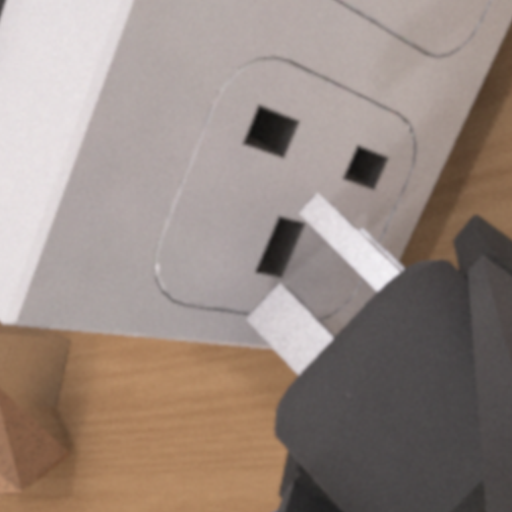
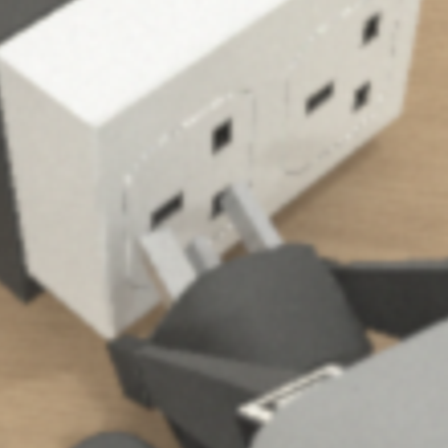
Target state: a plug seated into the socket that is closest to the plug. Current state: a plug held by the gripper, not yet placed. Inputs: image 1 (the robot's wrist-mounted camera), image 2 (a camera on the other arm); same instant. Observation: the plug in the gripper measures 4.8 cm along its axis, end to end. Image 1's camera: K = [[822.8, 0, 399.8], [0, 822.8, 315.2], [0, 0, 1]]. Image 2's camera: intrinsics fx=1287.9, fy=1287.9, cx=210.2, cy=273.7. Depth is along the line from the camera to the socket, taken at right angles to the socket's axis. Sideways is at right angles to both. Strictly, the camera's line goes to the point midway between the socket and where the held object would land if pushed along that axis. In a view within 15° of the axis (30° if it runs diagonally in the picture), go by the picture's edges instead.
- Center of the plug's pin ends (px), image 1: (297, 267)
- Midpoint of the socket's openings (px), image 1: (298, 205)
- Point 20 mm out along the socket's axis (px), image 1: (380, 257)
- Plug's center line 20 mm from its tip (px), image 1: (381, 352)
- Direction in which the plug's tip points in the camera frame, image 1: [-0.69, -0.68, 0.27]
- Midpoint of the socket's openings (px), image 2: (191, 192)
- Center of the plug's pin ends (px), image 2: (177, 227)
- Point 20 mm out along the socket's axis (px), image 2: (256, 241)
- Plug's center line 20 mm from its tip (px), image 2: (221, 303)
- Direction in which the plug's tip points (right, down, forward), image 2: [-0.48, -0.83, 0.30]
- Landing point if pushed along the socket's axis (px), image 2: (162, 216)
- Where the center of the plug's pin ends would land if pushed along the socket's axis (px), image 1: (280, 255)
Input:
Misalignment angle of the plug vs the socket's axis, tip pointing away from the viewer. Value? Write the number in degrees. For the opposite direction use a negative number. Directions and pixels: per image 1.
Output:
-19
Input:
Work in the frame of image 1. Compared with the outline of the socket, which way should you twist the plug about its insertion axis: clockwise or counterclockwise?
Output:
Twist it counterclockwise.
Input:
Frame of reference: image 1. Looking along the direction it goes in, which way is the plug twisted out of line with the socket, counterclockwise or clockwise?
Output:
It's twisted 15° clockwise out of line.
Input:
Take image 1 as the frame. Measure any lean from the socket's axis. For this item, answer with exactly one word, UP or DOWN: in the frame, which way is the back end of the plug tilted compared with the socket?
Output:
DOWN
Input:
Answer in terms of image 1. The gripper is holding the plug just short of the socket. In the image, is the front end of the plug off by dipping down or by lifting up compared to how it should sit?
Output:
up
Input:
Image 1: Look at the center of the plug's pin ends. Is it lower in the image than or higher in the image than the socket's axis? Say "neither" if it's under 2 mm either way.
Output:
Lower
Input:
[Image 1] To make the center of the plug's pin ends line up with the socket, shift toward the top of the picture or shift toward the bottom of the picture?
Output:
Up
